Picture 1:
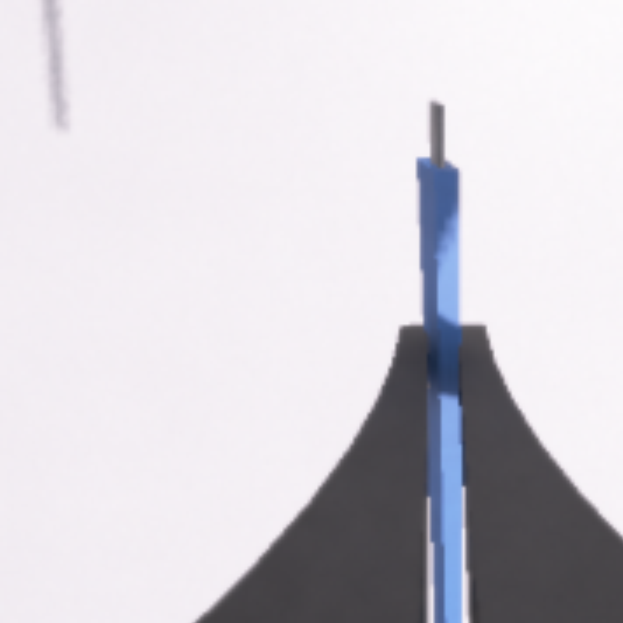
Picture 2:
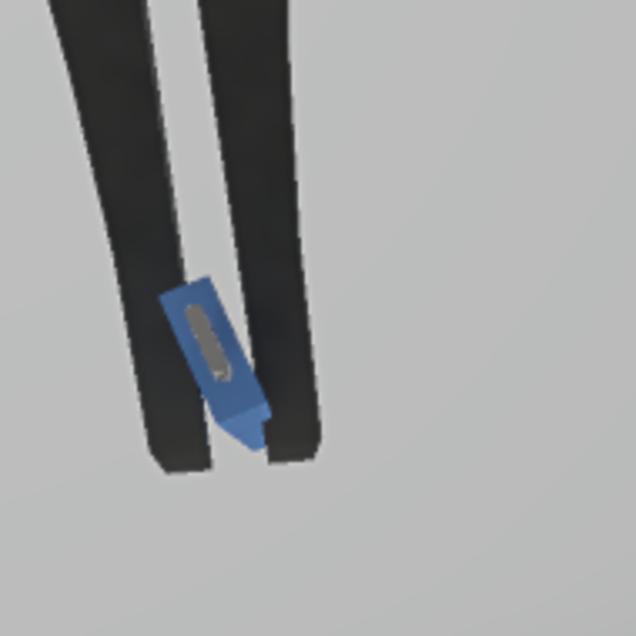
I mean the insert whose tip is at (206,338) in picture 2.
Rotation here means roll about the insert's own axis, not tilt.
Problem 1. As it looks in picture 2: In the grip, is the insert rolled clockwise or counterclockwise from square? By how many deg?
Counterclockwise, 17°
